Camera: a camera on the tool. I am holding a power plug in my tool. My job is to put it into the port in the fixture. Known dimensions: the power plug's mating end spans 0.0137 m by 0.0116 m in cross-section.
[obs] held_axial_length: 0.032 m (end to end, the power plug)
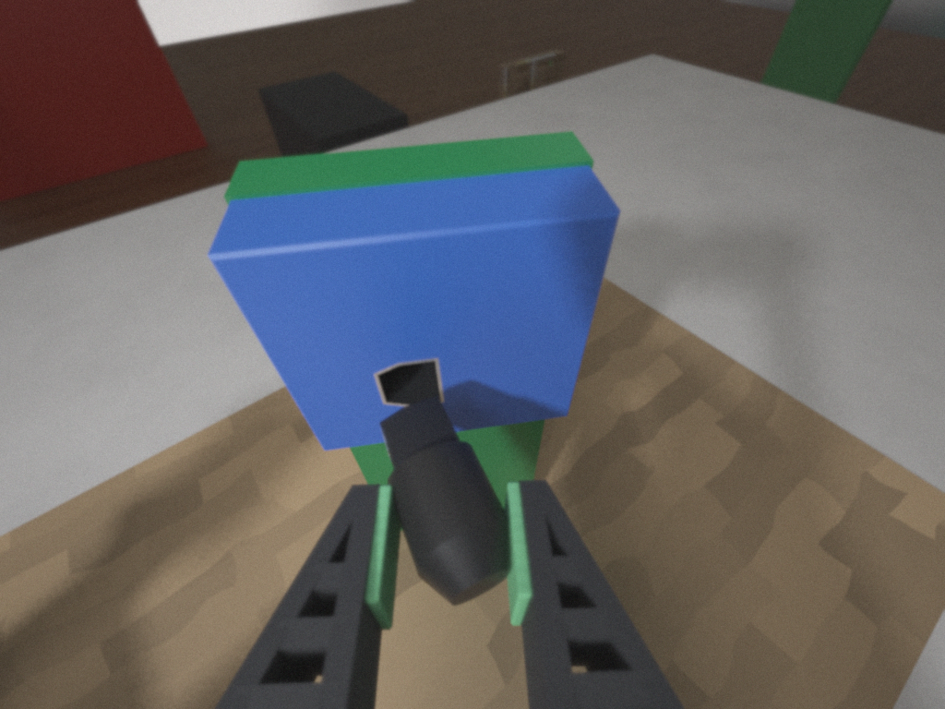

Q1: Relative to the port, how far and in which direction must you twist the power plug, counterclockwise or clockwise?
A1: Twist it 3° counterclockwise.
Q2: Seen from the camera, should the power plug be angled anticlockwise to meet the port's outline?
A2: Yes
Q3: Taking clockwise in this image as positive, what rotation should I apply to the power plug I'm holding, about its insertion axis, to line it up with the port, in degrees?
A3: -3°
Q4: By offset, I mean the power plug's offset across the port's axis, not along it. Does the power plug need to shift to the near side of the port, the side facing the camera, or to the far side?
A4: far
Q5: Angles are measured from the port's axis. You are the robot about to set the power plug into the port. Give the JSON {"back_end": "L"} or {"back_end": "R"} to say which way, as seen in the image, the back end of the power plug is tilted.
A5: {"back_end": "R"}
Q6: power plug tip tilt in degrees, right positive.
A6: -17
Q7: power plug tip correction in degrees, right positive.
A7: 17
